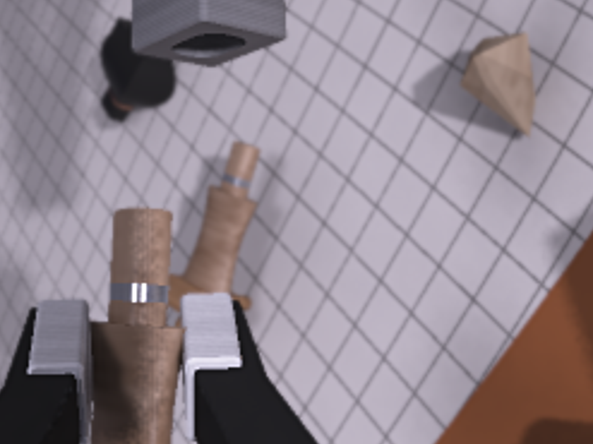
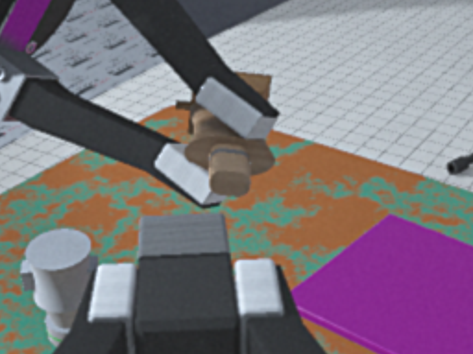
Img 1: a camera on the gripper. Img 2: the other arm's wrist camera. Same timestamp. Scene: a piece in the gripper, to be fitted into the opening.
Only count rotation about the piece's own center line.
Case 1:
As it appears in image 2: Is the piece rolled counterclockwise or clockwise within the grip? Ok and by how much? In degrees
26° counterclockwise
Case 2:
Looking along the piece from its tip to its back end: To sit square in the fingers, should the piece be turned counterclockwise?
no
